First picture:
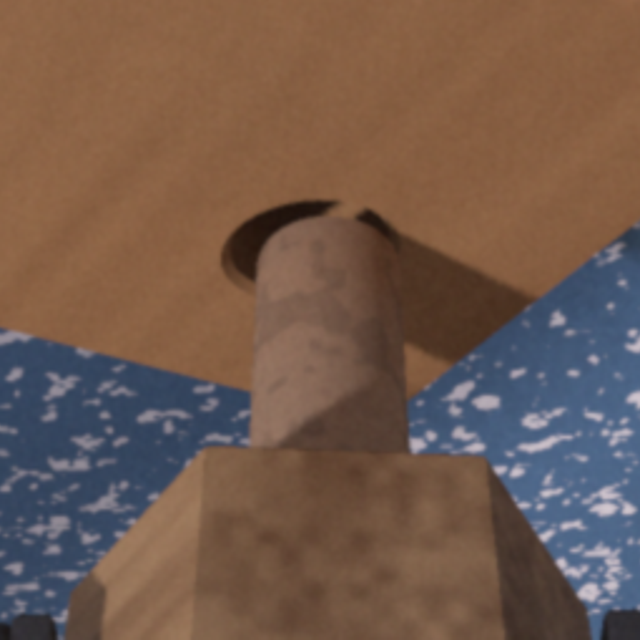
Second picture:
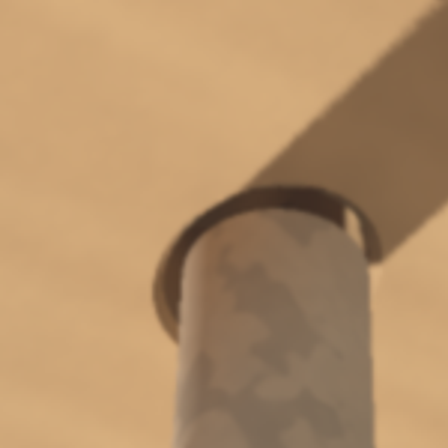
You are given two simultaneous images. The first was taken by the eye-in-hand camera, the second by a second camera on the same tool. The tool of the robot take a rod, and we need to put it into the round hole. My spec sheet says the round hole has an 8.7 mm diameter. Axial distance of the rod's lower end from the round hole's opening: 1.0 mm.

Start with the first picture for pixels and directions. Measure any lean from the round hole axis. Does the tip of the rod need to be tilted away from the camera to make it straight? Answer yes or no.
no
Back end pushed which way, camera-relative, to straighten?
Away from the camera.
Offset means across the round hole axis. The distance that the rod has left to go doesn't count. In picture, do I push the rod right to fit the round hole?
No
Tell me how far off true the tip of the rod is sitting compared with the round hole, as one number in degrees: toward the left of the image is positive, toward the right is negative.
-4°
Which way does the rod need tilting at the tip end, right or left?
Left
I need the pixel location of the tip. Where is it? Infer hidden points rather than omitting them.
(328, 269)
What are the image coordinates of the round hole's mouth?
(311, 253)
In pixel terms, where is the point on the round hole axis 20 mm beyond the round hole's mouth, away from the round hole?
(350, 623)
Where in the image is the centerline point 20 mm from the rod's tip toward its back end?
(330, 597)
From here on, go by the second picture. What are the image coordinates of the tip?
(276, 278)
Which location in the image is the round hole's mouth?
(269, 278)
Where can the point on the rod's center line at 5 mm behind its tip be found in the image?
(275, 370)
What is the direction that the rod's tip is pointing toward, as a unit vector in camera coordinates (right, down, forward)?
[-0.01, -0.58, 0.81]
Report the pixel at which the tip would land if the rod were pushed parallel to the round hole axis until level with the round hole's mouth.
(271, 262)
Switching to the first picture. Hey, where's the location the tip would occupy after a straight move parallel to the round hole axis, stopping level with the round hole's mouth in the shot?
(326, 253)
